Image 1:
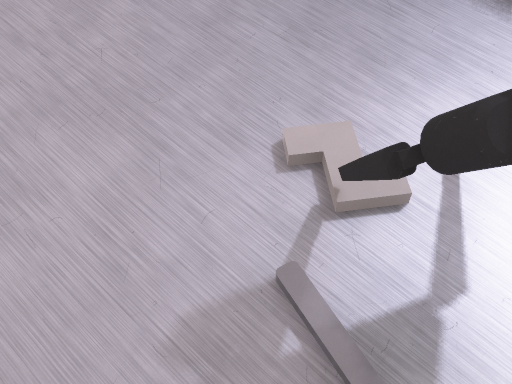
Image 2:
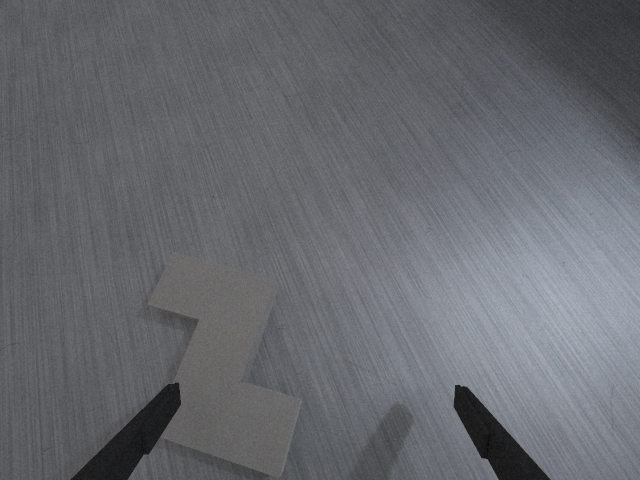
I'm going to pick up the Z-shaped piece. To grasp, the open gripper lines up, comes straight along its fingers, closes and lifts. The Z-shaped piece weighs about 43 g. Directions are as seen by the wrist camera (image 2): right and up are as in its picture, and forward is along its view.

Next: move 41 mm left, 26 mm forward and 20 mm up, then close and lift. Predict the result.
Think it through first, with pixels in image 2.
Open fingertips: (116, 327) and (344, 328)
Their height above the table: 8 mm
Way in: clear.
The fingers overlap it by 10 mm from their tips.
Width at the pads: 32 mm
Once gripped, the pads press on it about 15° from head-on.
Weight: about 43 g
Center of mass: (223, 351)
The pads can hold that.
Answer: It's held firmly, and lifts cleanly.
